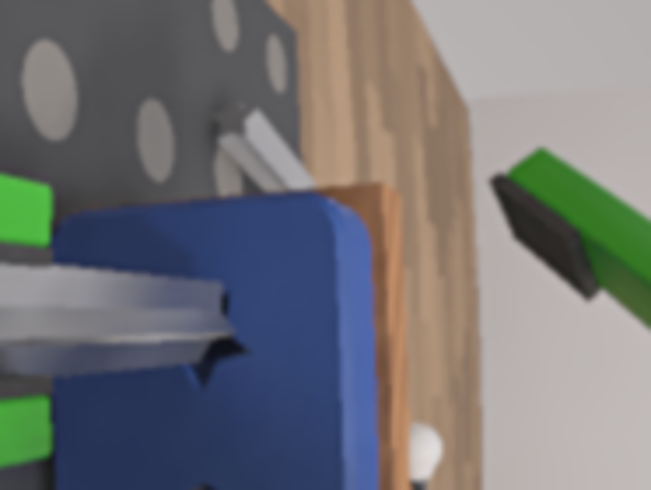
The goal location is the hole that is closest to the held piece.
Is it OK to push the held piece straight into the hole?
No. Twist the held piece 2° counterclockwise, as seen from its tail end. Shift the held piece 3.3 mm down in the image and 1.3 mm away from the camera. Then guide it straight in.
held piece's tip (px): (198, 318)
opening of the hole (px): (198, 337)
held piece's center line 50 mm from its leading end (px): (41, 317)
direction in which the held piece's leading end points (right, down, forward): [0.35, 0.00, 0.94]
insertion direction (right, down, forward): [0.35, 0.00, 0.94]
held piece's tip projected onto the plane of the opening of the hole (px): (205, 318)
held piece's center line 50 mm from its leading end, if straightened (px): (41, 317)
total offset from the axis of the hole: 3.5 mm
